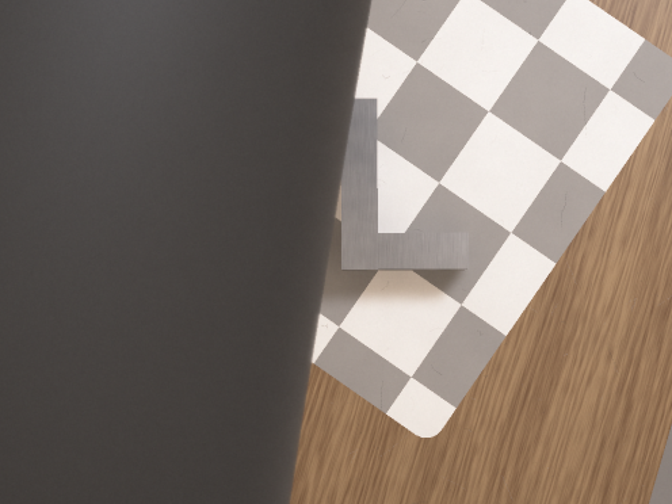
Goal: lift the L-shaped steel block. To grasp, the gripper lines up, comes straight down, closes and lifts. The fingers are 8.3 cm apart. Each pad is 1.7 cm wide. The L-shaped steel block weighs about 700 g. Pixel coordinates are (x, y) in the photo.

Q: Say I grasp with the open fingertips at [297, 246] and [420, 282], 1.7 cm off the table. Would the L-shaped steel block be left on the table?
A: Yes
